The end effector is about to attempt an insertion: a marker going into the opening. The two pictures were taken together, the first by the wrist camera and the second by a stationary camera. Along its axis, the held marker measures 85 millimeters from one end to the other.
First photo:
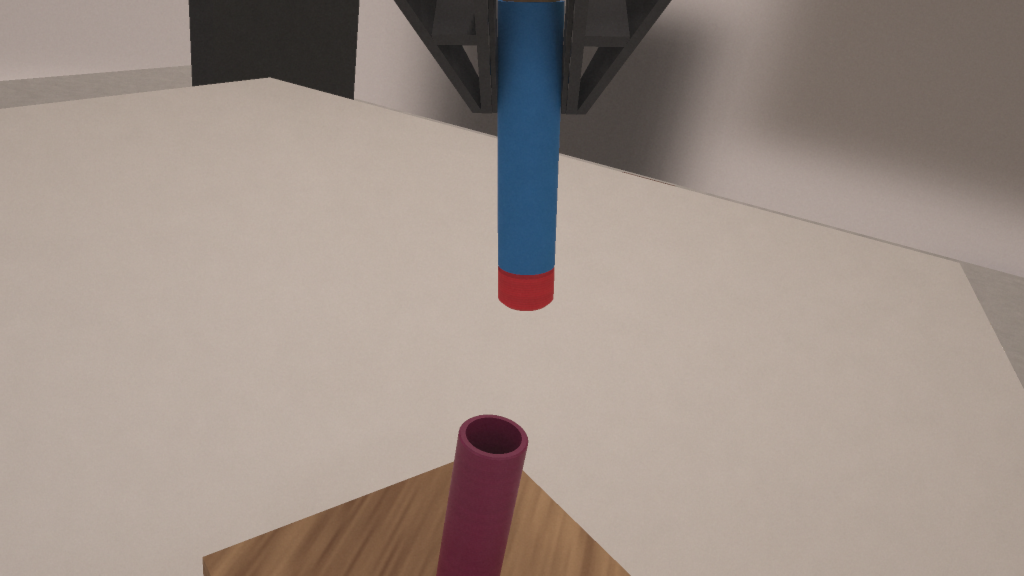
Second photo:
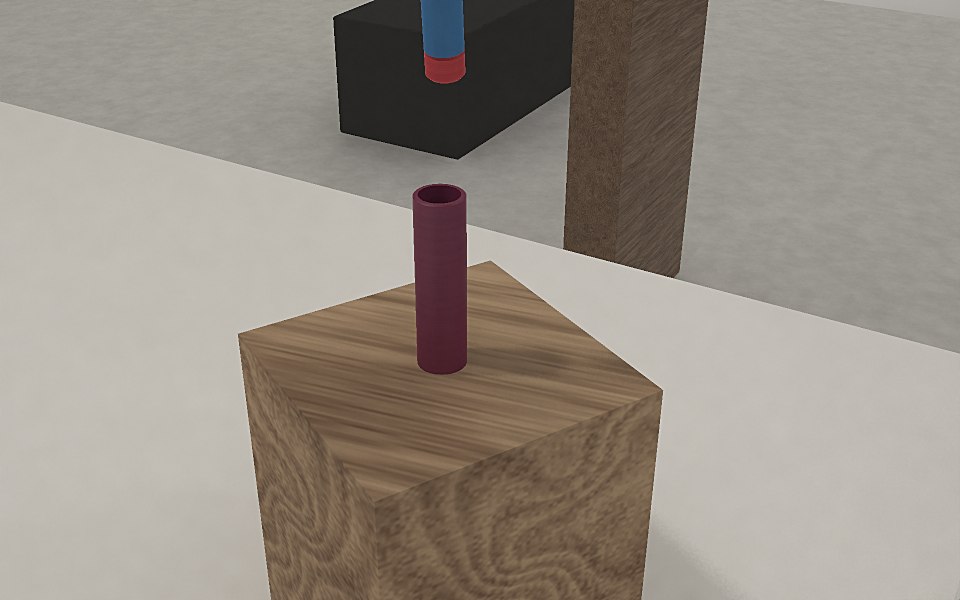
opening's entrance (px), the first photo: (493, 435)
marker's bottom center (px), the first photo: (525, 300)
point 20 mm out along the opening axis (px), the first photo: (507, 364)
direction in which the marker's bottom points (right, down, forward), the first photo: [-0.01, 0.90, 0.43]
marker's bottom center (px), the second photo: (445, 75)
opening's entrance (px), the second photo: (439, 194)
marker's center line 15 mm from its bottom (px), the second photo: (443, 27)
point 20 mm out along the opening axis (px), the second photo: (438, 133)
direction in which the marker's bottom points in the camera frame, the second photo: [0.03, 0.78, 0.62]
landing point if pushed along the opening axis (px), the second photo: (447, 193)
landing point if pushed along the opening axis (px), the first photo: (498, 441)

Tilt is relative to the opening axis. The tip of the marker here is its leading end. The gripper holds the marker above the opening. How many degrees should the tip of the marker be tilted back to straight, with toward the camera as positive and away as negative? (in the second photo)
+8.5°

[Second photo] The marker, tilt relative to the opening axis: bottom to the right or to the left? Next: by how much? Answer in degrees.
2.0 deg right

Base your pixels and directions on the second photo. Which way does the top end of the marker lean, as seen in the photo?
Left

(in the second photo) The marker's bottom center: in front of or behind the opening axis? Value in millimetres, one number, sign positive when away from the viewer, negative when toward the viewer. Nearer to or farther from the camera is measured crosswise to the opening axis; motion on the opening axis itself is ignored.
0.9

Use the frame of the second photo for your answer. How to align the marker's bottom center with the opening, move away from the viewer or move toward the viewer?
toward

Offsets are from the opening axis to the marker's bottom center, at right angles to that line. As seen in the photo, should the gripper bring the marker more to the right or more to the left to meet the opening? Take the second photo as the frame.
It should bring it more to the left.

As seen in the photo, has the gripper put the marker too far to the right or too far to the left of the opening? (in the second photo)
It has put it too far to the right.

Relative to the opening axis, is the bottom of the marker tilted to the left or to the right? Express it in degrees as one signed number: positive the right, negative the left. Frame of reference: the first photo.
8.7
